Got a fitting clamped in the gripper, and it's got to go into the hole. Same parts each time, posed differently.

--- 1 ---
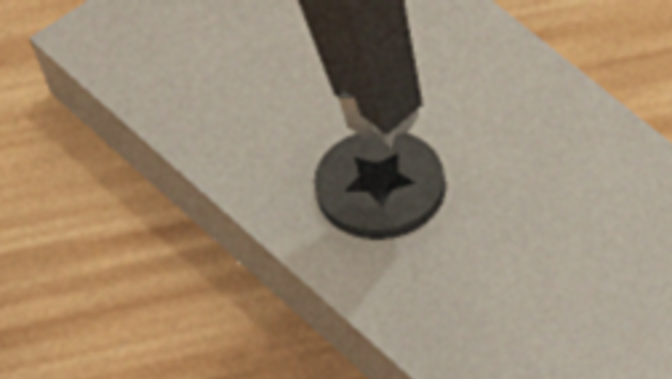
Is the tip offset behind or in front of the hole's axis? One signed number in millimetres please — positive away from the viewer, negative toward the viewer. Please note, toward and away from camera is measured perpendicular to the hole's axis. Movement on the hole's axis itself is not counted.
-2.4

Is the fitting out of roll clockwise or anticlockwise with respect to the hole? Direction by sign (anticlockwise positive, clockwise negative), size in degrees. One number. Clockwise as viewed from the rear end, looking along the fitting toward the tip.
+2
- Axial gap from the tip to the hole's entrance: 10.8 mm

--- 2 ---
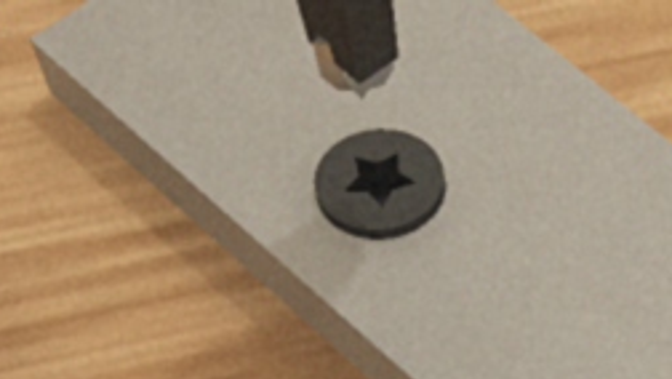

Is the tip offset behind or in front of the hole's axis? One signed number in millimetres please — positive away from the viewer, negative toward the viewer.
-0.1

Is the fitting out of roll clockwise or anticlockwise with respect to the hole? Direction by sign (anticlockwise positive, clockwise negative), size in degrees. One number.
0
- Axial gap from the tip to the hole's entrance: 16.3 mm

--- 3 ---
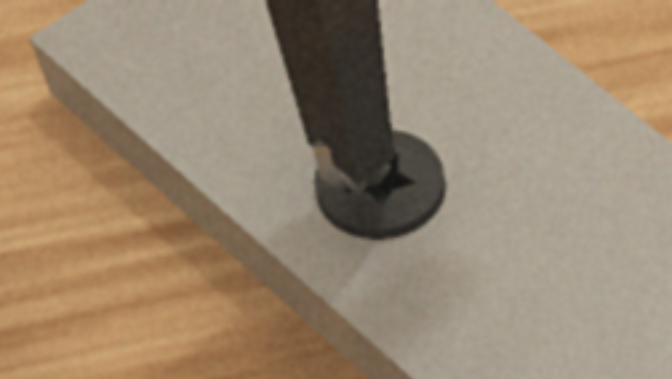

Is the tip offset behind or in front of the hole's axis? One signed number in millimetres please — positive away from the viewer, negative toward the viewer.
-1.9

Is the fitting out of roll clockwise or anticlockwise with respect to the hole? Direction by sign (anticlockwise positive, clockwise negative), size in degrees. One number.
+1
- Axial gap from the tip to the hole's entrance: 2.5 mm
